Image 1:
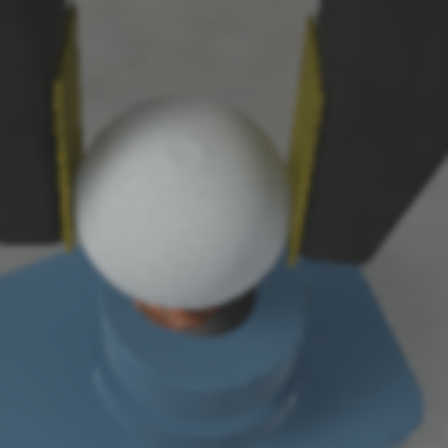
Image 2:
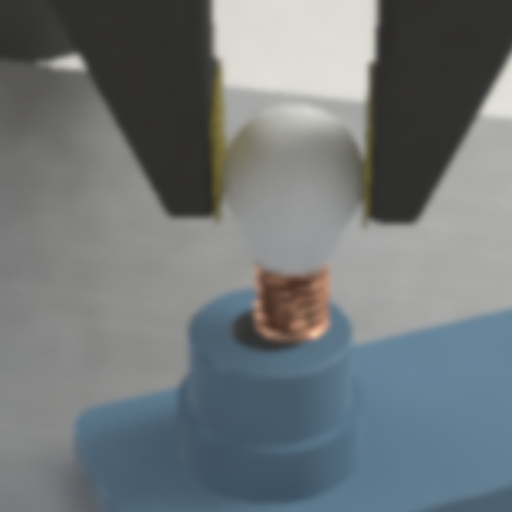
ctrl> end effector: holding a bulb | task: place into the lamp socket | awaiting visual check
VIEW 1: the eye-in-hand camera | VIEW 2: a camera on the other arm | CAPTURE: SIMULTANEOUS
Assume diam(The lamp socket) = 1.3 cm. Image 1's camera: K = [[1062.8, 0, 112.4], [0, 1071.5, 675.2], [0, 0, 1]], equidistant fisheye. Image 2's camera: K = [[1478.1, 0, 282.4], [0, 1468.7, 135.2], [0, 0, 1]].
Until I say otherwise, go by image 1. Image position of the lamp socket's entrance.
(205, 290)
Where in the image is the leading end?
(178, 287)
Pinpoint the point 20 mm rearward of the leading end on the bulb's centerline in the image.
(182, 223)
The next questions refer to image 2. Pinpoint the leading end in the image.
(291, 325)
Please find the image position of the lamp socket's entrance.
(270, 328)
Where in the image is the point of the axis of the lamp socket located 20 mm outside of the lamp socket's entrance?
(270, 219)
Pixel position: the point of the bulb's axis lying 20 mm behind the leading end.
(293, 210)
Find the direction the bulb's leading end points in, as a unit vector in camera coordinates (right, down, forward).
[-0.01, 0.94, 0.35]
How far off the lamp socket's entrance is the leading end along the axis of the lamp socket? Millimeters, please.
0.7 mm
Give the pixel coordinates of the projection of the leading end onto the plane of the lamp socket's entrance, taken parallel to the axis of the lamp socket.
(291, 328)
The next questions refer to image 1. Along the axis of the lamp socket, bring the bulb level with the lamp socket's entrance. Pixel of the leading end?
(178, 289)
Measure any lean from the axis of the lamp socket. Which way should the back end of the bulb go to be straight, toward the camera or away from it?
Away from the camera, by 5.6°.
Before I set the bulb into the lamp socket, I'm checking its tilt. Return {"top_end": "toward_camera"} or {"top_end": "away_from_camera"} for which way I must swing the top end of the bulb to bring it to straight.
{"top_end": "away_from_camera"}
